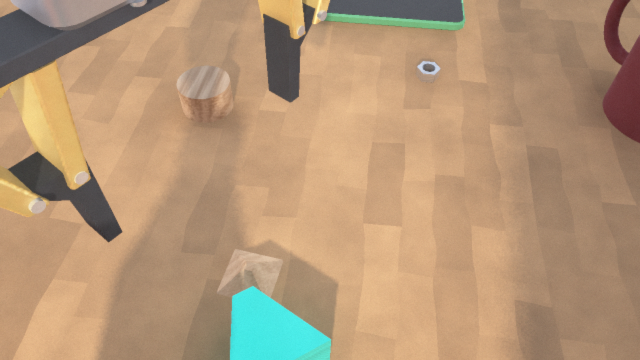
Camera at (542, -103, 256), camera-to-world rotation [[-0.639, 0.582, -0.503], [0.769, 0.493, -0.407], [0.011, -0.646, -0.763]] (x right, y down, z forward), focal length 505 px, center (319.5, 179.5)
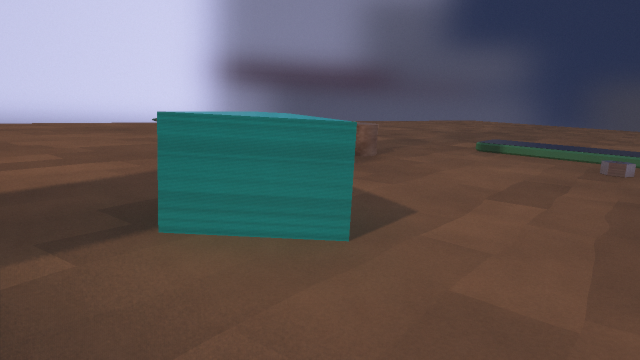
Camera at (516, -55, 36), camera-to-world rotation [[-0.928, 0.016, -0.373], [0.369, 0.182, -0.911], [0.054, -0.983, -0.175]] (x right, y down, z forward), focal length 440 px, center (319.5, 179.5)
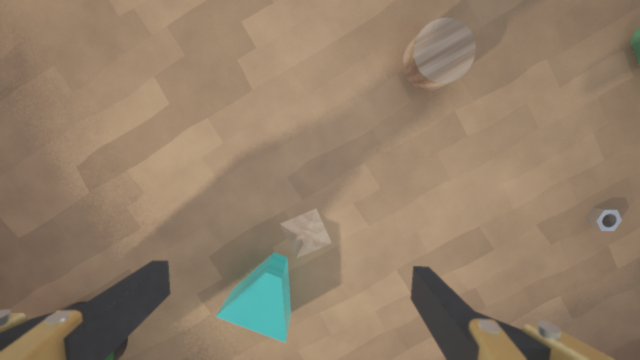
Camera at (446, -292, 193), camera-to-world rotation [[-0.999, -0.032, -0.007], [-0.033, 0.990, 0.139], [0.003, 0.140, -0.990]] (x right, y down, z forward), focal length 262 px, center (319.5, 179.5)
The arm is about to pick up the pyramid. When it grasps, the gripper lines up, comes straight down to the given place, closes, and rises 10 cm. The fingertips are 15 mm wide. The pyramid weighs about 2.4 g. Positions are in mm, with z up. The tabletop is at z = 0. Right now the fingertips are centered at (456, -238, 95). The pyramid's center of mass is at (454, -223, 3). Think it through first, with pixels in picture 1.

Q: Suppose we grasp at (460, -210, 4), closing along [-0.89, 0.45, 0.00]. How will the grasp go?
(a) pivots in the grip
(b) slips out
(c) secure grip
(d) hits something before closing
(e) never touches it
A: Open fingertips: (172, 325) and (340, 262)
Their height above the table: 4 mm
Way in: clear.
The fingers overlap it by 4 mm from their tips.
They meet a corner or a slope.
That's too steep for friction to hold.
Answer: b
